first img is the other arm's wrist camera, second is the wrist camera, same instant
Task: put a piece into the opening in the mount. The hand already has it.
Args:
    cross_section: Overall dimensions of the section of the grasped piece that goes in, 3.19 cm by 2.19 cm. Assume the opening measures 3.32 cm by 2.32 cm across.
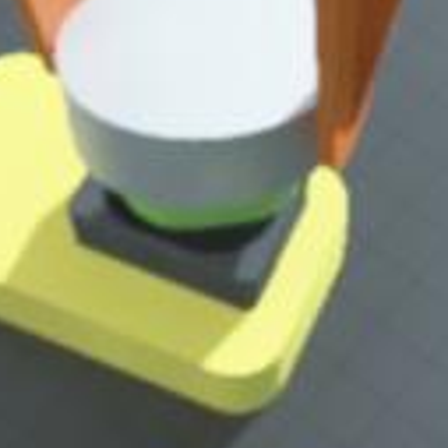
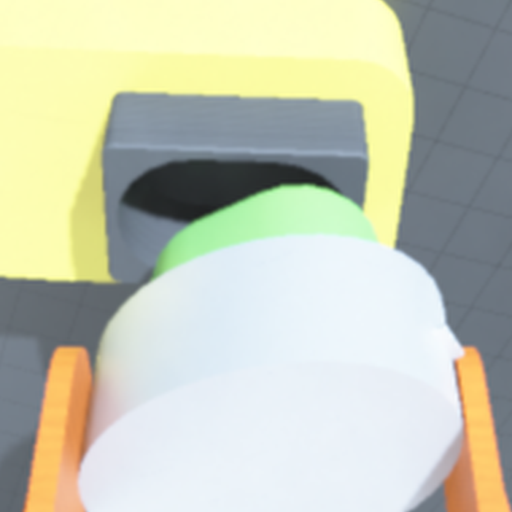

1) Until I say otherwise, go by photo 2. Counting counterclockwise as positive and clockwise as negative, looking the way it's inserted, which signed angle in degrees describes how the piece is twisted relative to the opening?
32°
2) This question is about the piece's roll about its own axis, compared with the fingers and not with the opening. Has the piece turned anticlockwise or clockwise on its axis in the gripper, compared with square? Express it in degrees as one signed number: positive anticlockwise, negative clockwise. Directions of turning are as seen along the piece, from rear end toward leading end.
+29
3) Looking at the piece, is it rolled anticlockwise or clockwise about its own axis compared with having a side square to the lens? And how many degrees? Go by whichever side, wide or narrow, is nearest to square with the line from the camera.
Anticlockwise, 29°
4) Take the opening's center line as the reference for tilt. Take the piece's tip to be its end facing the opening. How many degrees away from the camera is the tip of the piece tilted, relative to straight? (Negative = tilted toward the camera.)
3°
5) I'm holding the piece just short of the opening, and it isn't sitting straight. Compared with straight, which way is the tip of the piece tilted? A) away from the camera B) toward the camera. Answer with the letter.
A
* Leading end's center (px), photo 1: x=211, y=173
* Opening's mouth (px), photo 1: x=189, y=185
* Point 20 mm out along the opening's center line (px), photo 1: x=183, y=127
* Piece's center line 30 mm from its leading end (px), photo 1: x=208, y=70
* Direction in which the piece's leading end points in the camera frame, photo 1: [-0.03, 0.50, 0.86]
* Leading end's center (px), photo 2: x=266, y=260
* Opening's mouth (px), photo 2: x=233, y=223
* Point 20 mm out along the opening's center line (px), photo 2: x=230, y=327
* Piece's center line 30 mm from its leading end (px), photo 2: x=266, y=427
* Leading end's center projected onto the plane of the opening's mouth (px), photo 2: x=266, y=223
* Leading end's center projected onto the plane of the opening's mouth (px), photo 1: x=213, y=194
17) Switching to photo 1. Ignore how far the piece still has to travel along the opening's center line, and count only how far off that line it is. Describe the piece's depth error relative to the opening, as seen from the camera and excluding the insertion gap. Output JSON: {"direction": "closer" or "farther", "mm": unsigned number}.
{"direction": "closer", "mm": 2}
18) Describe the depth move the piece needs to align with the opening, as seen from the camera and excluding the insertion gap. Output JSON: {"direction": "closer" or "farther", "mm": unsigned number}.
{"direction": "farther", "mm": 2}
